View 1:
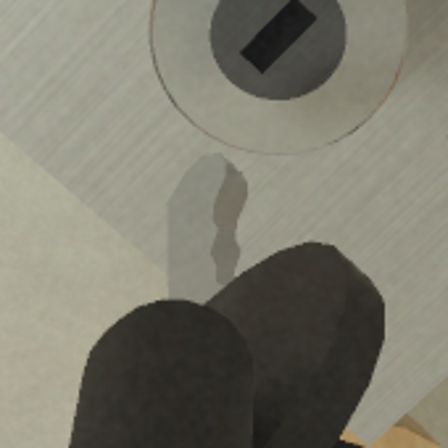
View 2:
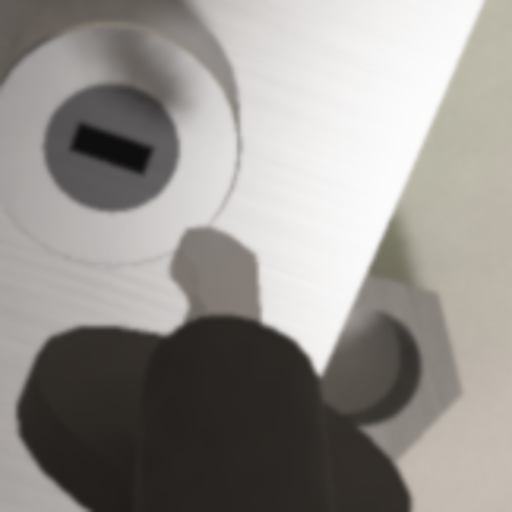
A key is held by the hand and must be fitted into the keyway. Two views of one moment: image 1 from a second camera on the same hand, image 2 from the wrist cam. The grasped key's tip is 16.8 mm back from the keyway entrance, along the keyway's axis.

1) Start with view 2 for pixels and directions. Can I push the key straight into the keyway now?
Not yet. Tilt the key's rear end 3° away from the camera, pivoting on its leading end. Move the key 10 mm left and 2 mm toward the camera. Then guide it straight in.
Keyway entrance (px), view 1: (278, 35)
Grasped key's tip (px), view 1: (205, 172)
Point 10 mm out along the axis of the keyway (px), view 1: (278, 67)
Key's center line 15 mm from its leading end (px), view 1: (209, 241)
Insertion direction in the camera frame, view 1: [0.01, -0.38, 0.93]
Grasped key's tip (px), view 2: (213, 242)
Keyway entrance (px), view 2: (111, 148)
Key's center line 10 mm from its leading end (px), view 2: (213, 280)
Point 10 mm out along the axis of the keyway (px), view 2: (107, 184)
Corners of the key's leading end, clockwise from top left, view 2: (207, 225), (230, 233), (219, 260), (196, 251)
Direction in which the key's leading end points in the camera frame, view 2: [0.01, -0.32, 0.95]
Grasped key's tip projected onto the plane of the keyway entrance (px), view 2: (212, 177)
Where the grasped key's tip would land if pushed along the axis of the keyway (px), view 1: (210, 111)
